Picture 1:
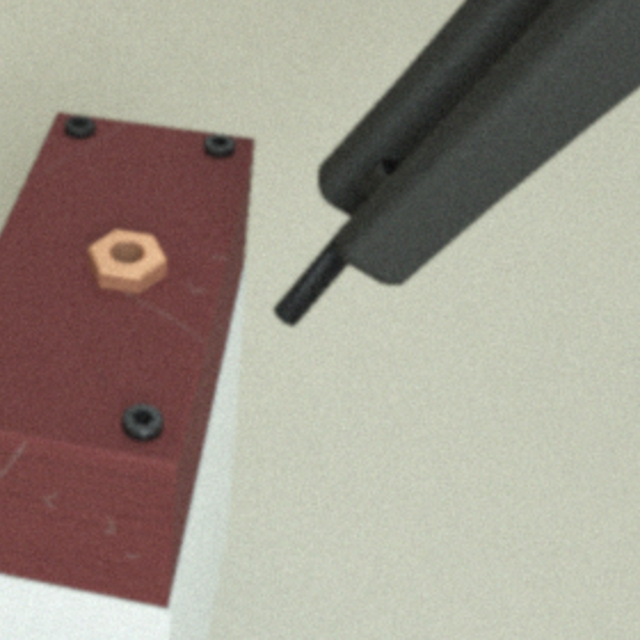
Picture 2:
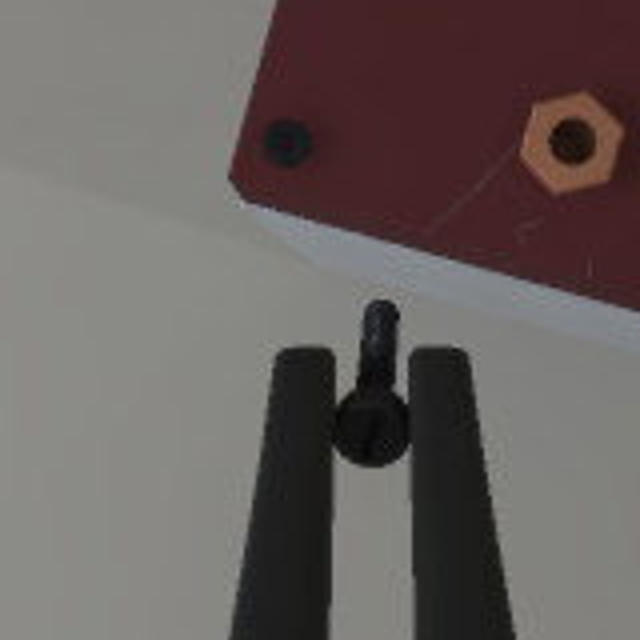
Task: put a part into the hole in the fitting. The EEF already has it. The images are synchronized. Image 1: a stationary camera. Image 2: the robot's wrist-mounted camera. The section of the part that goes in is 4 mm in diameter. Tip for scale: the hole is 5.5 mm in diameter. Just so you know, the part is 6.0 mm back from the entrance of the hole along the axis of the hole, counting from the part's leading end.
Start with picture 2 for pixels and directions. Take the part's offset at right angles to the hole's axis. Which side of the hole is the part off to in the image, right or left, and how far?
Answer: Left, 21.7 mm

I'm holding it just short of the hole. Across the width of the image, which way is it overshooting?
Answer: To the left.

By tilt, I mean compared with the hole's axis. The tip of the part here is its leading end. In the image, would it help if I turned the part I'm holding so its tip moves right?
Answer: No

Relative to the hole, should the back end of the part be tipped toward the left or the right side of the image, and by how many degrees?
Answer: Toward the right side, 2 degrees
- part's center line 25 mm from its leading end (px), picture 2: (371, 427)
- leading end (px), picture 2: (381, 314)

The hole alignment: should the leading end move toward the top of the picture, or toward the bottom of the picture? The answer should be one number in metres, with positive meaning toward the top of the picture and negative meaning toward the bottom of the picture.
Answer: 0.0198

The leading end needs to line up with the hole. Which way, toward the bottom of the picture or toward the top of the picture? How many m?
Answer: up, 0.0198 m
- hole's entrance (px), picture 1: (127, 252)
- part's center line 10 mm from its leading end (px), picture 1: (327, 266)
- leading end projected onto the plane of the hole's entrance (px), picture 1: (281, 349)
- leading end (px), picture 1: (285, 316)
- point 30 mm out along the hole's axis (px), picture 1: (131, 82)
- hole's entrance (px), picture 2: (572, 141)
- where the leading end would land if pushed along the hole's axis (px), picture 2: (381, 316)

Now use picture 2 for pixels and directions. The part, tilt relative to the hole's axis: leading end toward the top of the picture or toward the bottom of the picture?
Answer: up

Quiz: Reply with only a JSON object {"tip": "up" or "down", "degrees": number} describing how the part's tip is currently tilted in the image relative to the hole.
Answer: {"tip": "up", "degrees": 29}
